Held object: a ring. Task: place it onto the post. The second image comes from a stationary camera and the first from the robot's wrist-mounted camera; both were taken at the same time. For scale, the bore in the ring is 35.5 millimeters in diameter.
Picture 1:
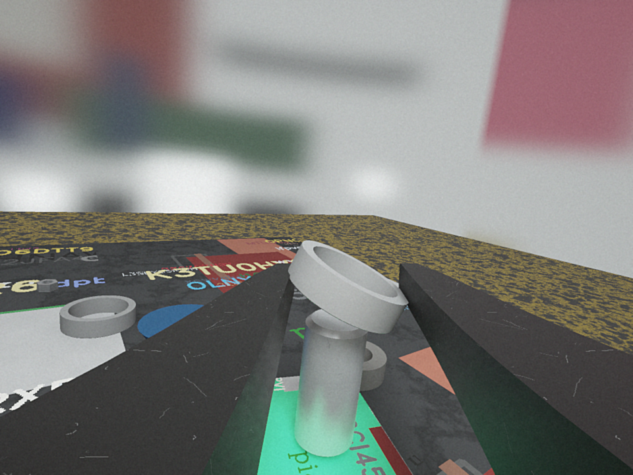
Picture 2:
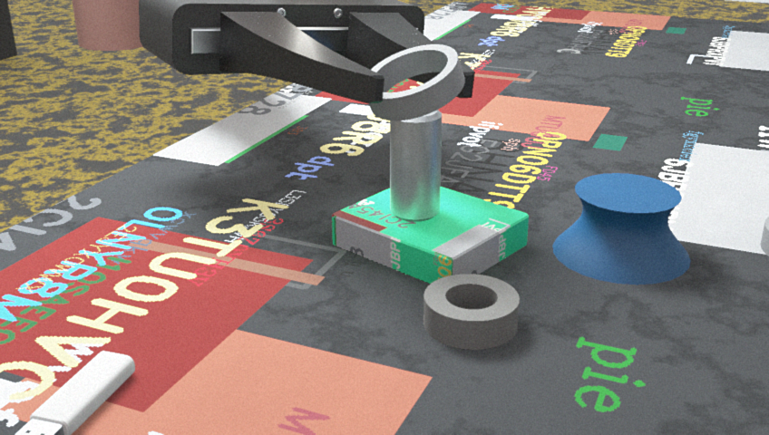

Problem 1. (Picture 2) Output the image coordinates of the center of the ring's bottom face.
(417, 93)

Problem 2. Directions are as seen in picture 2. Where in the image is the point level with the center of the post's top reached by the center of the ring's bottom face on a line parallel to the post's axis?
(417, 111)

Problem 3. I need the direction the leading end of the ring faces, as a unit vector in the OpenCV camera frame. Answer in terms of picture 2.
[0.32, 0.76, 0.56]

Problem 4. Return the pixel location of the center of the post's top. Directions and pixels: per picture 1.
(337, 318)

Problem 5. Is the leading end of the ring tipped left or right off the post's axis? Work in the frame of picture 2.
right

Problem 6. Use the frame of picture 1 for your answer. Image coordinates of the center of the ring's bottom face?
(340, 297)

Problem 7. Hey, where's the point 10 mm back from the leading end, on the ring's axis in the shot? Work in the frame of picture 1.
(352, 274)

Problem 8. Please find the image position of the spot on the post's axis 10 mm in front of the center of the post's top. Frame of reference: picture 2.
(416, 88)

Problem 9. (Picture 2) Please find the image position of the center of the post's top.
(415, 110)

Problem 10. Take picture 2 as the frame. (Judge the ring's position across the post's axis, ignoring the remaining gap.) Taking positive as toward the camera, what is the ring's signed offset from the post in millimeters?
+1.1 mm

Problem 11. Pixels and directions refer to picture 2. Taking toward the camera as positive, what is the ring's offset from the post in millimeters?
1.1 mm

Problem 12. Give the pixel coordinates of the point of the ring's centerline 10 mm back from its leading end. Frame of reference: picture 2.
(410, 74)

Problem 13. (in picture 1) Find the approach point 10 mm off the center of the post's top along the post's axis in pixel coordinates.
(340, 293)

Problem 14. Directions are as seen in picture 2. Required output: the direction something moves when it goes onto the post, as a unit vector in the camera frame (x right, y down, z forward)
[0.01, 0.91, 0.41]

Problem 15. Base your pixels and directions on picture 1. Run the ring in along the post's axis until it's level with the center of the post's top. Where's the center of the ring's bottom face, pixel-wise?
(337, 317)

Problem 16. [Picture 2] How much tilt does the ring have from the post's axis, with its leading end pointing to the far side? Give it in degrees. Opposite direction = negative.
12.5

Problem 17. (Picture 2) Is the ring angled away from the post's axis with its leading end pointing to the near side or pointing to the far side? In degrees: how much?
far side, 12.5°

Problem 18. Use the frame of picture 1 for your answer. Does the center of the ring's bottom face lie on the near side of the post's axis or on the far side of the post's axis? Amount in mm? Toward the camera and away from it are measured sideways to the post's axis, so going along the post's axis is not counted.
far side, 1.3 mm

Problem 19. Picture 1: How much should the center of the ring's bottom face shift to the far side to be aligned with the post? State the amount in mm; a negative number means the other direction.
-1.3

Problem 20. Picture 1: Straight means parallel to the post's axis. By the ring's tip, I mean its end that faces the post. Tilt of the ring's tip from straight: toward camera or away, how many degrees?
Toward, 2.4°

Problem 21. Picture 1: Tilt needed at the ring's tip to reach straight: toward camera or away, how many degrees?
Away, 2.4°
